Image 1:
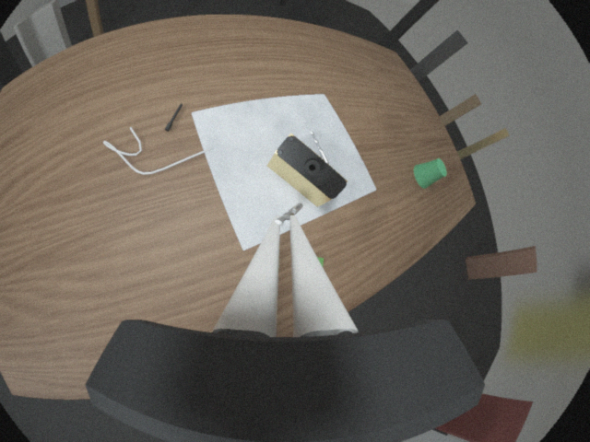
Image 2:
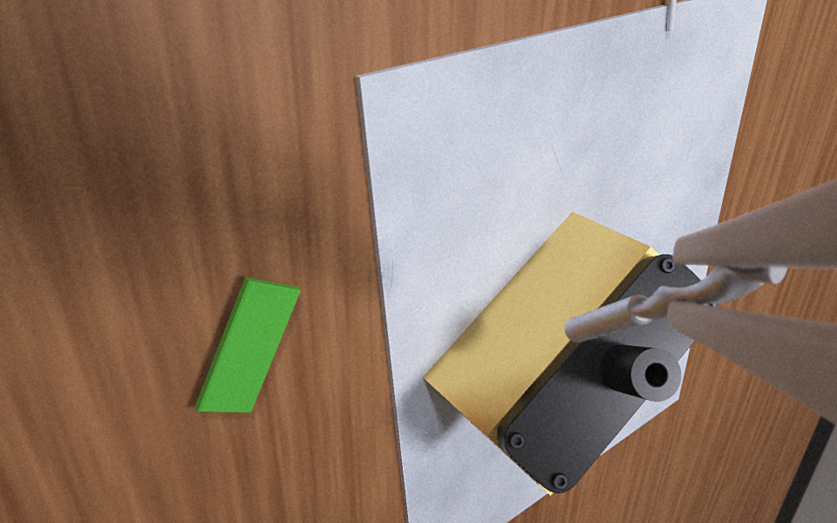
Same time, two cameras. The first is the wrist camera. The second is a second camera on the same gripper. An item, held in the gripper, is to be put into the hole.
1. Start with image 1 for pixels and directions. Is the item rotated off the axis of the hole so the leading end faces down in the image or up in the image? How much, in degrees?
down, 7°
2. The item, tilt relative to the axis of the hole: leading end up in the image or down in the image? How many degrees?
down, 7°
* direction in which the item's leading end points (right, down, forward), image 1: [0.28, -0.22, 0.93]
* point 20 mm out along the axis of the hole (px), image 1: (312, 170)
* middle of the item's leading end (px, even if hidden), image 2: (574, 330)
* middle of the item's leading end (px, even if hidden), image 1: (299, 205)
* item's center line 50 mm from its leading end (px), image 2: (695, 292)
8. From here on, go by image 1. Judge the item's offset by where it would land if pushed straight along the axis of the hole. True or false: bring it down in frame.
False
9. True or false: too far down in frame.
True
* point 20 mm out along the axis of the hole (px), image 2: (691, 381)
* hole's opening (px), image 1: (312, 167)
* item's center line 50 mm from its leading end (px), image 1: (287, 216)
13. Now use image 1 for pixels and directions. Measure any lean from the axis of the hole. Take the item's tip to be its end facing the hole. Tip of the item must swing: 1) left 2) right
1
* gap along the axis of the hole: 24 mm
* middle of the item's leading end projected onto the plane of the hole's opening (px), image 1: (300, 199)
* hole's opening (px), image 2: (656, 374)
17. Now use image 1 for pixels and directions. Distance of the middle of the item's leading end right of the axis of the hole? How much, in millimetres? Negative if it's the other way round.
-12
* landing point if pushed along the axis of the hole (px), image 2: (546, 328)
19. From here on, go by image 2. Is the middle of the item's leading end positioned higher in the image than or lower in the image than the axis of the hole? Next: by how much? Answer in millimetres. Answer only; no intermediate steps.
higher, 10 mm
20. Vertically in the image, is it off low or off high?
High
